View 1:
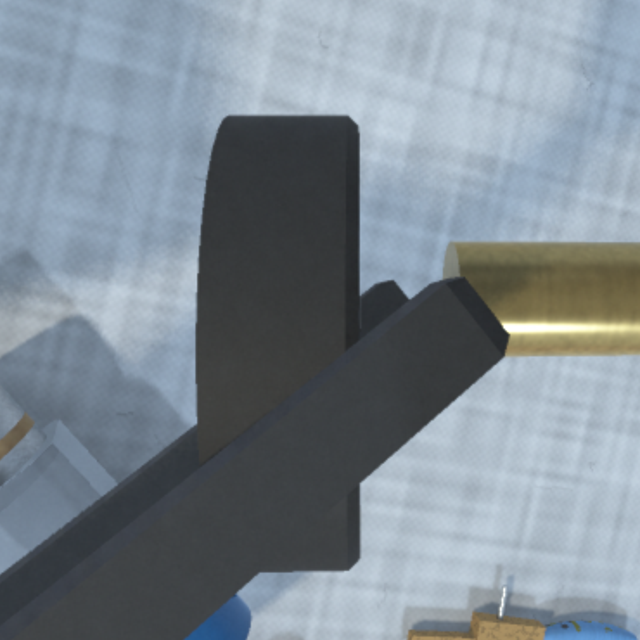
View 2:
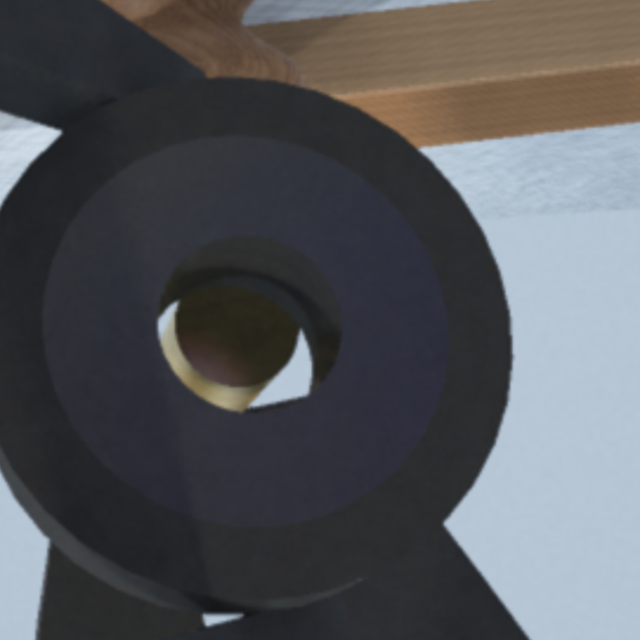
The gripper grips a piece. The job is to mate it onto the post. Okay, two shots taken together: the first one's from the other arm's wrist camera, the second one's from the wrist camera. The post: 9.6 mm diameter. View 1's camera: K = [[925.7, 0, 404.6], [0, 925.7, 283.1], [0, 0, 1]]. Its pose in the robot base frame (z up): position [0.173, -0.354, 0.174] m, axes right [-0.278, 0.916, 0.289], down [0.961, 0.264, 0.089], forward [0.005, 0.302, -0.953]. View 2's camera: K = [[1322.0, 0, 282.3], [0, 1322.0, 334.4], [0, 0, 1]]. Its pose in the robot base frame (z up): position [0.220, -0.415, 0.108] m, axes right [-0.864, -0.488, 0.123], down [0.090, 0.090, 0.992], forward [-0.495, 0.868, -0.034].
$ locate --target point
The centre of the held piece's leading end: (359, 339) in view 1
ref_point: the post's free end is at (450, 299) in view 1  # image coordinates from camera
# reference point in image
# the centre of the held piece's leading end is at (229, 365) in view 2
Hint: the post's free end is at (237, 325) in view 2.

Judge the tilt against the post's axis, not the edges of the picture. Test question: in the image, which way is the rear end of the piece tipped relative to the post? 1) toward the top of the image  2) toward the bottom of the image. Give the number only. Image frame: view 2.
1
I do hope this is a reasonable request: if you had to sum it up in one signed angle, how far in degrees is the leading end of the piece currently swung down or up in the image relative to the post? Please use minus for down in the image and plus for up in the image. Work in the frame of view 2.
-4°
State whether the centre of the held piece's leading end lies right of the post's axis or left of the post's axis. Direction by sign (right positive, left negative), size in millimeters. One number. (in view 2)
-1.9
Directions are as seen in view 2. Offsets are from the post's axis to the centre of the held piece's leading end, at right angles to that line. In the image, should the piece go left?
No
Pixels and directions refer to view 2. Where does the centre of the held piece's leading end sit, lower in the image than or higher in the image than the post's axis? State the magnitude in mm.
4.9 mm lower
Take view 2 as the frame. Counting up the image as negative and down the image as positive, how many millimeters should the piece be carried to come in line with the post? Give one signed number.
-4.9 mm
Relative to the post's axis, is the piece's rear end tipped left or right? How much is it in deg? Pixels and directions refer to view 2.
1° left
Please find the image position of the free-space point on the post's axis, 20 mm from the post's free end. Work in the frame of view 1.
(202, 299)
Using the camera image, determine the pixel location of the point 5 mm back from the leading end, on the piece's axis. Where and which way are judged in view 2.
(240, 343)
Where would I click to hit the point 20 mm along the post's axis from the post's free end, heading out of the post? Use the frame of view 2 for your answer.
(292, 244)
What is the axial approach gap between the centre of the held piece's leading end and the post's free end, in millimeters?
7.7
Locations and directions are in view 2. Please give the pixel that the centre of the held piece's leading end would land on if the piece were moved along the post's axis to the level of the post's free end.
(212, 388)
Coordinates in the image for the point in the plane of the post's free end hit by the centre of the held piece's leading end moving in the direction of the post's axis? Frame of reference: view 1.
(459, 339)
